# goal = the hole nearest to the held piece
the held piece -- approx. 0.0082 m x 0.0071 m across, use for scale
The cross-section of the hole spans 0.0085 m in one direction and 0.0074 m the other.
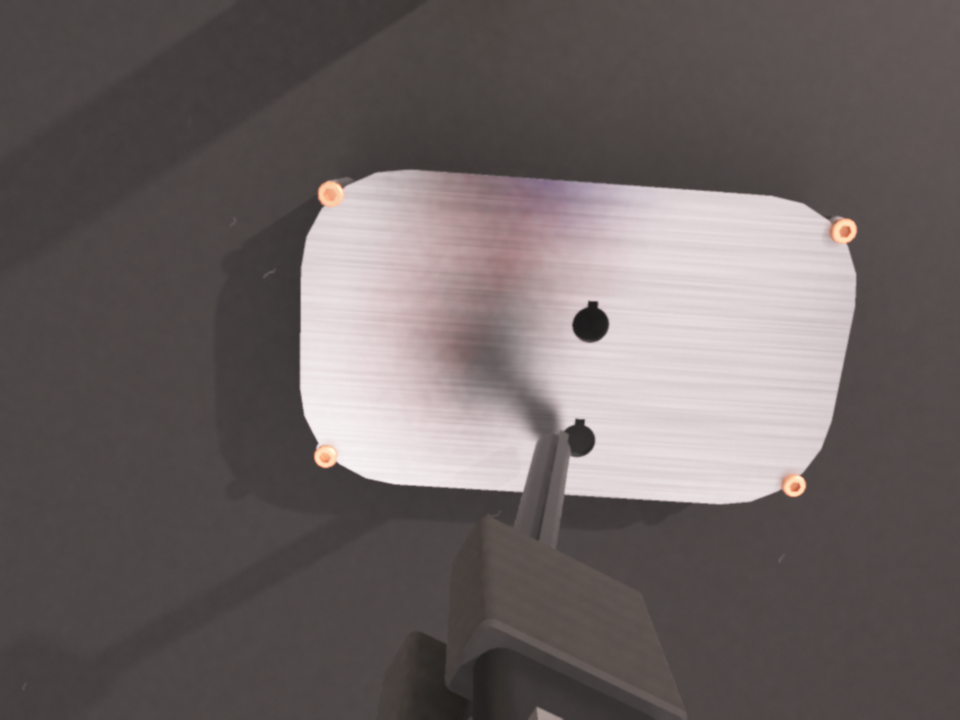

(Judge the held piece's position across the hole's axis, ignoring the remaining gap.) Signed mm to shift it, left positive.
-5.4 mm
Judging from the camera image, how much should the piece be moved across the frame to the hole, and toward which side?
5.4 mm toward the right
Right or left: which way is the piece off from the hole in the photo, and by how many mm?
Left, 5.4 mm
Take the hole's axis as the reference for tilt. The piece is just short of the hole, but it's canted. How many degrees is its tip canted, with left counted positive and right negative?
-10°
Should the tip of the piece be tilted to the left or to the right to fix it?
The tip should be tilted to the left.
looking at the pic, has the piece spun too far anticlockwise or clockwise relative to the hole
clockwise
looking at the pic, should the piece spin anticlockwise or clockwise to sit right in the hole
anticlockwise
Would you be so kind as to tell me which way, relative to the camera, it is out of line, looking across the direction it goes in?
Toward the camera
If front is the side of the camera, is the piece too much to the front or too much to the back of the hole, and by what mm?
Too much to the front, 2.4 mm.
